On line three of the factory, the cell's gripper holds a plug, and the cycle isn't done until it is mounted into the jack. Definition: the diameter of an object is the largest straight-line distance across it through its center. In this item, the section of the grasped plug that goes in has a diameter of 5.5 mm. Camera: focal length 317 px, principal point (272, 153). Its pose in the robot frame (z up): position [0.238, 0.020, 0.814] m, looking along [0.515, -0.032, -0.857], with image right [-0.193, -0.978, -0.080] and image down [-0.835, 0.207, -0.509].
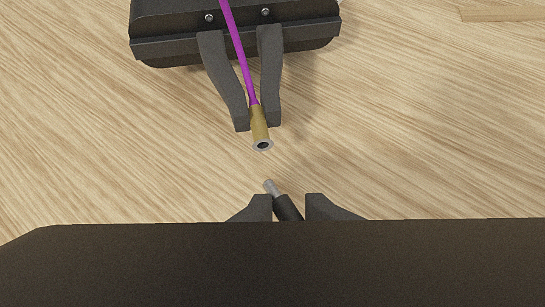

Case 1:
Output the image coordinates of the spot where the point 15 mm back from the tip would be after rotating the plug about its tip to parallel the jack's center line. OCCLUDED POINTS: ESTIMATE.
(272, 211)
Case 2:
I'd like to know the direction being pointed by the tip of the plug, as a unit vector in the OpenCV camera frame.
[-0.50, -0.72, 0.48]
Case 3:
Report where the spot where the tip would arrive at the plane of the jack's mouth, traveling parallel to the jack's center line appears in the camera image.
(259, 145)
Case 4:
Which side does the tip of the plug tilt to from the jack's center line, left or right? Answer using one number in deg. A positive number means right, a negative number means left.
-19
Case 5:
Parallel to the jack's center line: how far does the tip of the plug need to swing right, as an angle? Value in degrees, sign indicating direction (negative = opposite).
19
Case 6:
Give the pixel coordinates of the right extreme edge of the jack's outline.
(268, 144)
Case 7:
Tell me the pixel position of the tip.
(266, 181)
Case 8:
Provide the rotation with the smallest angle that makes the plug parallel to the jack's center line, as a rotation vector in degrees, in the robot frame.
[0, 1, -19]
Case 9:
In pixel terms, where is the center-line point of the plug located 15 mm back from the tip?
(283, 207)
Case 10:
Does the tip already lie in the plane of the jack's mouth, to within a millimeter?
no
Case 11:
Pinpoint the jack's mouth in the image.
(263, 145)
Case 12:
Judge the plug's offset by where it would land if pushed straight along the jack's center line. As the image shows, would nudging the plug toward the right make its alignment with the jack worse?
No
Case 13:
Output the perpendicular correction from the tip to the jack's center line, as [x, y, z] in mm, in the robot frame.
[0.0, -1.9, -0.5]
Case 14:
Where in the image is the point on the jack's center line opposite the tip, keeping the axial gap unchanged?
(270, 181)
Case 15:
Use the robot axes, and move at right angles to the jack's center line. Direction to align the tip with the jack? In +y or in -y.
-y
